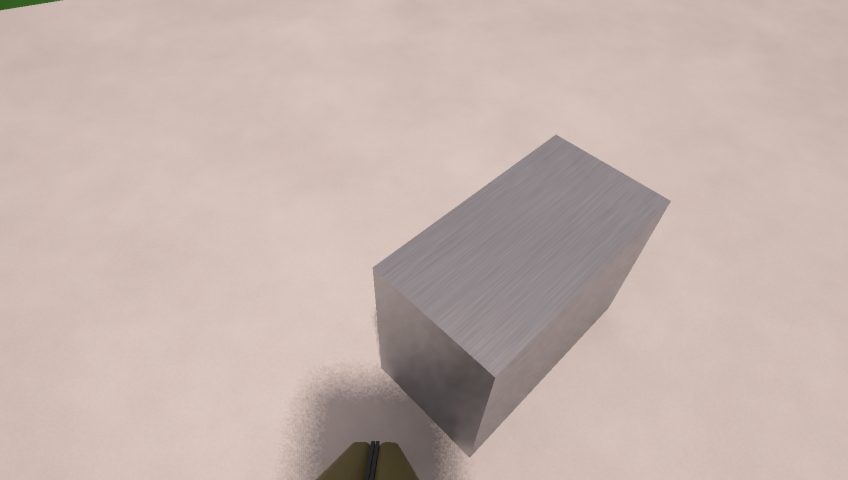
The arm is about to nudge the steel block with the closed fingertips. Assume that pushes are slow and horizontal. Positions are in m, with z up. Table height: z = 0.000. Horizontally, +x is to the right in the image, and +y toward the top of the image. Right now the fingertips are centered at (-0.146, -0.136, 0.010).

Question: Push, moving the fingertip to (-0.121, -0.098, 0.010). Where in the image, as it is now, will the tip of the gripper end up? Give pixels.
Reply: (456, 343)

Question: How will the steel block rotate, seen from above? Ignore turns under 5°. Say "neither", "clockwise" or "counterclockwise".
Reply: clockwise
